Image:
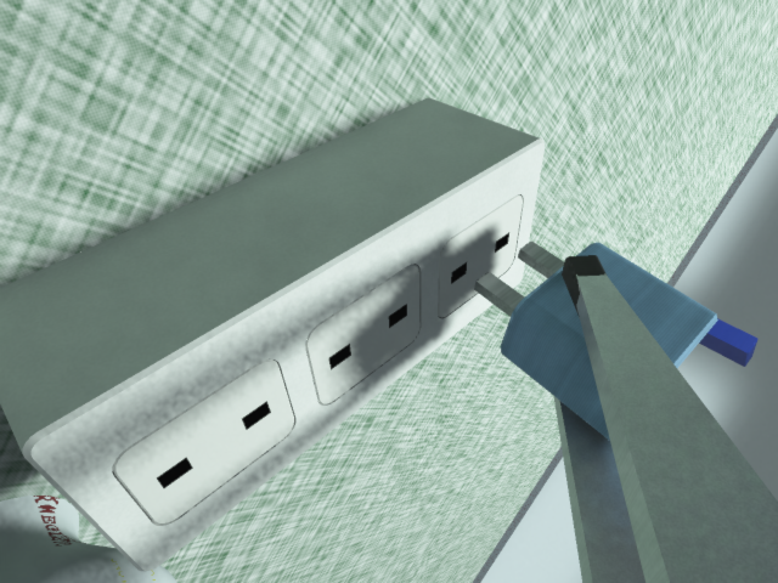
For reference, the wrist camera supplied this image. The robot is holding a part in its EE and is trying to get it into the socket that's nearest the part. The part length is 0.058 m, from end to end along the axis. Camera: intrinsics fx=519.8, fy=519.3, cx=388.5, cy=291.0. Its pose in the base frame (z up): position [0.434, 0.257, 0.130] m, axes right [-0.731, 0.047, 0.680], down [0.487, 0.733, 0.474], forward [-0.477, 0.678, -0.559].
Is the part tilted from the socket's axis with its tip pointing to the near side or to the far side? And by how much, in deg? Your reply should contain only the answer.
6 degrees to the near side
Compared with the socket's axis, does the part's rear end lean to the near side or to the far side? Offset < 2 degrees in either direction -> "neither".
Far side
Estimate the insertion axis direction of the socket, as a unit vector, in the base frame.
[0.00, 0.00, -1.00]
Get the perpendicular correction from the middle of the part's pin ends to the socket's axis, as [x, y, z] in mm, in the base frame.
[1.7, 0.5, 0.0]
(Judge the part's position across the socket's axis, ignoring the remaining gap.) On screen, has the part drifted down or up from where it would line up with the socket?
Up
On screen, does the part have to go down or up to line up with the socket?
Down
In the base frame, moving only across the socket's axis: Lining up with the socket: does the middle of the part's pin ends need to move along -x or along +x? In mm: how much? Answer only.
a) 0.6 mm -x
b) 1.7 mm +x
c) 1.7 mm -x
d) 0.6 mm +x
b
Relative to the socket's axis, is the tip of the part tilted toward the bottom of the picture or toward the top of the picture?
Up
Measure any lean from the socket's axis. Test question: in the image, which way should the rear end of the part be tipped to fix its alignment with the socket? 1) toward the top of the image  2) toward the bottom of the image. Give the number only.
1
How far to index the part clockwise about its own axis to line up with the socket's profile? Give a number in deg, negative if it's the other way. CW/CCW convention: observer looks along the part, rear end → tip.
0
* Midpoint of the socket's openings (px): (481, 257)
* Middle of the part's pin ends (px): (502, 263)
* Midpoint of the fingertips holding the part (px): (567, 308)
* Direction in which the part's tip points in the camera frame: [-0.68, -0.57, 0.46]
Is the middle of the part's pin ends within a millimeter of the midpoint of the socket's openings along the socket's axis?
No
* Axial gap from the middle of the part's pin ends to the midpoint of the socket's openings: 7.5 mm
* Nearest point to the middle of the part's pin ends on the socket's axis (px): (499, 267)
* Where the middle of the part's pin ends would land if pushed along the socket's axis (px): (484, 253)
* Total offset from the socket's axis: 1.8 mm
